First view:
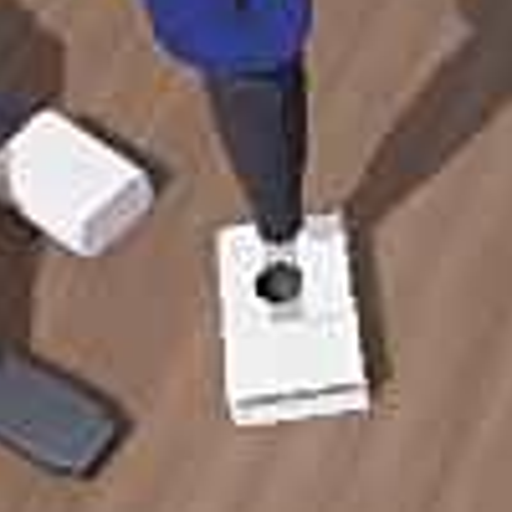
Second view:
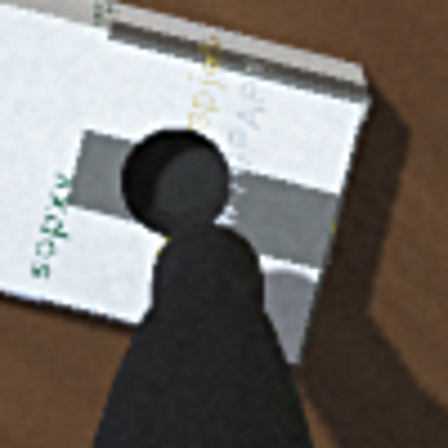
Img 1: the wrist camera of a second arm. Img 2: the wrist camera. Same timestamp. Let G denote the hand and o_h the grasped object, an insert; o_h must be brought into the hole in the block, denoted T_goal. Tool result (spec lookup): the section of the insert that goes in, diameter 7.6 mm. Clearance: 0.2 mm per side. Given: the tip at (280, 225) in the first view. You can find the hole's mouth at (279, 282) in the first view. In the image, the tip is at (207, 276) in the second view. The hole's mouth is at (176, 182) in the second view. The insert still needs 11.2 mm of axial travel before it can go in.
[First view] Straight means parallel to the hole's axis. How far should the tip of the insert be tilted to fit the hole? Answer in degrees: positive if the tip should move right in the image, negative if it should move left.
+1.7°
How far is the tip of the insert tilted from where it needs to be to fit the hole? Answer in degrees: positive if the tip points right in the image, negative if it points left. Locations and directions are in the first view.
-1.7°
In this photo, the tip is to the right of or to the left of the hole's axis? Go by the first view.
right
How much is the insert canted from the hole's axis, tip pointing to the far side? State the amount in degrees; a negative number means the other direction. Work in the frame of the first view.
+1.8
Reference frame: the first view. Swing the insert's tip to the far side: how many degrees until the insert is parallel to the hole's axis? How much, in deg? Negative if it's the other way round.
-1.8
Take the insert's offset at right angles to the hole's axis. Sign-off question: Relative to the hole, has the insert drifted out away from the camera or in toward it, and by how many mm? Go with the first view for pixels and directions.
Out away from the camera, 2.3 mm
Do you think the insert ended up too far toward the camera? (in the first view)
No
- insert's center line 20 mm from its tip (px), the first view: (266, 144)
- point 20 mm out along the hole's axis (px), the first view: (260, 205)
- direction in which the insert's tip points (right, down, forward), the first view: [-0.03, 0.41, 0.91]
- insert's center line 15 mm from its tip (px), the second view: (205, 378)
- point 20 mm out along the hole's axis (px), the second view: (179, 292)
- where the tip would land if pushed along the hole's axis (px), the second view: (203, 216)
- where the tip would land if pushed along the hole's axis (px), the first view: (289, 267)
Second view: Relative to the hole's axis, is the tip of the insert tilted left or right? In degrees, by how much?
2.1° right
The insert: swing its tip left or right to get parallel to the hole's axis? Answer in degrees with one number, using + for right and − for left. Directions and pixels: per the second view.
-2.1
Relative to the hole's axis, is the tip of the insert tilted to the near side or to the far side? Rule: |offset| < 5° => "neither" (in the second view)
neither
